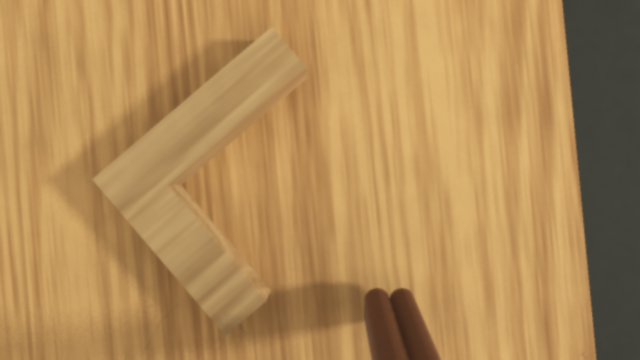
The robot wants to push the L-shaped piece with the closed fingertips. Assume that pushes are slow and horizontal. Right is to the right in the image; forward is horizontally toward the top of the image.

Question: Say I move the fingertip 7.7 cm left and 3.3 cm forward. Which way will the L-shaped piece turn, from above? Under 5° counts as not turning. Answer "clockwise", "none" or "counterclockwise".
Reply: clockwise

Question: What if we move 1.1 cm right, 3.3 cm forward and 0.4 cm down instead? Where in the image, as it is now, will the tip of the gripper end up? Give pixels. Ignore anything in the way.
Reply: (417, 202)

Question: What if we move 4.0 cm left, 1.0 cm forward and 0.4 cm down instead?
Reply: (264, 270)
